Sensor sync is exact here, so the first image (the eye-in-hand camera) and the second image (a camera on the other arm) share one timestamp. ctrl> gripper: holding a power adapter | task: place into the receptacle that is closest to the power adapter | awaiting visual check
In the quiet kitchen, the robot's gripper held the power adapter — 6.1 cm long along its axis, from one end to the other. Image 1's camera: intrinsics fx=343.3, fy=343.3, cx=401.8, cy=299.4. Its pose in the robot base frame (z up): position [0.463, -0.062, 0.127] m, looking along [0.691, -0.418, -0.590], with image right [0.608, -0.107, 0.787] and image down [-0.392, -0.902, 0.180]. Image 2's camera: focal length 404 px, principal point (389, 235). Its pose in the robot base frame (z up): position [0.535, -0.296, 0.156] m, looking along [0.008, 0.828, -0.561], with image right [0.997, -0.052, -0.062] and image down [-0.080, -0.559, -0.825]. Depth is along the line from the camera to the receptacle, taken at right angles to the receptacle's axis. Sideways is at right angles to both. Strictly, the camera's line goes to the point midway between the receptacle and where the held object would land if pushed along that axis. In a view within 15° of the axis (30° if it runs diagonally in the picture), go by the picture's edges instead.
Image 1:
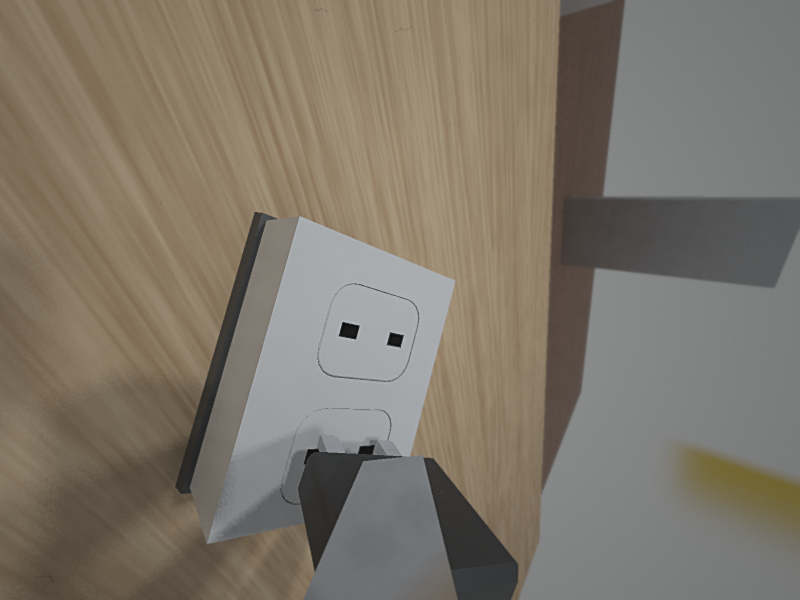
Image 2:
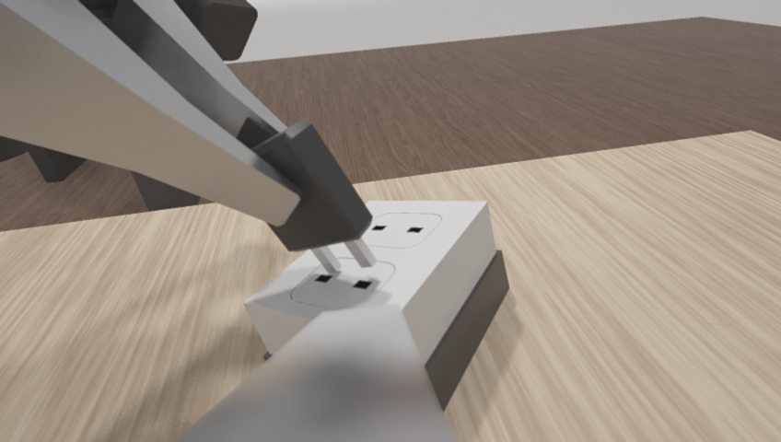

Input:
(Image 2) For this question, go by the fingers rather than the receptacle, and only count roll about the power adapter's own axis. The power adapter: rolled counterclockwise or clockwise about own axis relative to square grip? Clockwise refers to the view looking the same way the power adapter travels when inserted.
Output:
Clockwise

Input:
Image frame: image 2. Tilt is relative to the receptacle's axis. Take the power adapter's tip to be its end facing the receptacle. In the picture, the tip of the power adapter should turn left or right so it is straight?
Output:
left

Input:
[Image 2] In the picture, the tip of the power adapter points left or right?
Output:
right

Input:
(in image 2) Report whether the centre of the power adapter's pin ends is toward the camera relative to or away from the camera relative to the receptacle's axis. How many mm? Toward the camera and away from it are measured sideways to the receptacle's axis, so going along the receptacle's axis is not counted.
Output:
2 mm away

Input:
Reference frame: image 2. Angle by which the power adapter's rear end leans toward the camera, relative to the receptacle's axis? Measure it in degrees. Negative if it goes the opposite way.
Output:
-5

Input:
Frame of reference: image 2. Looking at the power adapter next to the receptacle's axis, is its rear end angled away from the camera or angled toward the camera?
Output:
Away
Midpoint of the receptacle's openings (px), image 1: (342, 453)
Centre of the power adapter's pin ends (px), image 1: (356, 442)
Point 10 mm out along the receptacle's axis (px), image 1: (356, 467)
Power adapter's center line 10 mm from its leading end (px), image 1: (364, 459)
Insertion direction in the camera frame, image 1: [-0.63, -0.13, 0.76]
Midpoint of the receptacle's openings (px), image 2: (342, 281)
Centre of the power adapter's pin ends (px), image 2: (351, 267)
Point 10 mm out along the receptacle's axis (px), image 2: (334, 261)
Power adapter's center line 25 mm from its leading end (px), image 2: (318, 221)
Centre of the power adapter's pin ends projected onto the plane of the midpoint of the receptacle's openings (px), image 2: (354, 274)
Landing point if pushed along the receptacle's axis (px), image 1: (351, 438)

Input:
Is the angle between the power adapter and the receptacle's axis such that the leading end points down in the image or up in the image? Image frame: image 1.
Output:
Up

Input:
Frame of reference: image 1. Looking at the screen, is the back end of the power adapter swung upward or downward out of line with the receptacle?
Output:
downward
